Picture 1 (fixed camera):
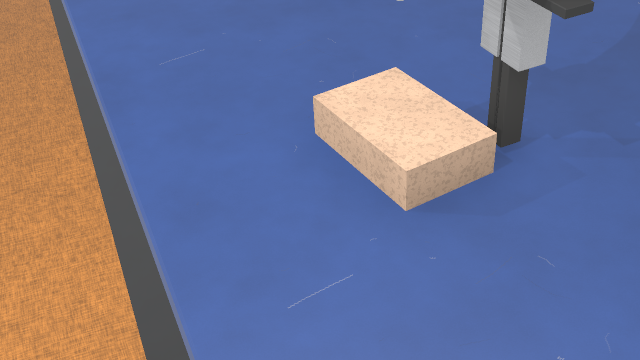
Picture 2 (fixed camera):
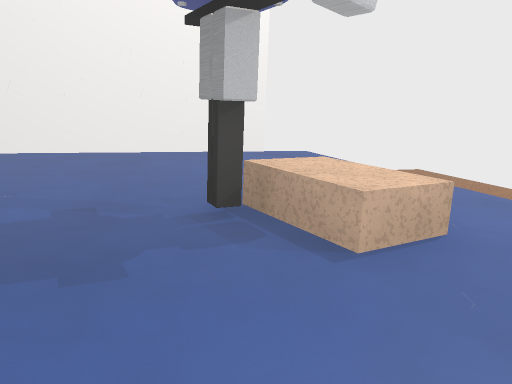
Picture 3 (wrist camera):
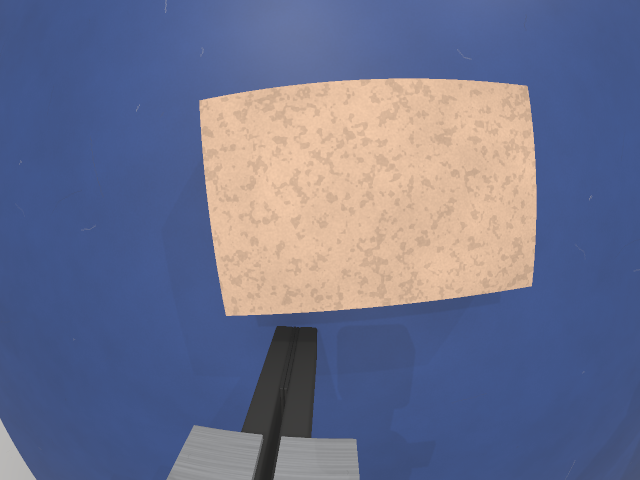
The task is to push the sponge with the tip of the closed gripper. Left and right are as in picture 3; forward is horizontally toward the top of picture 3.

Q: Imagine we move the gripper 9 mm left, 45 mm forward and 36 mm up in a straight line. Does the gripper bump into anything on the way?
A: Yes
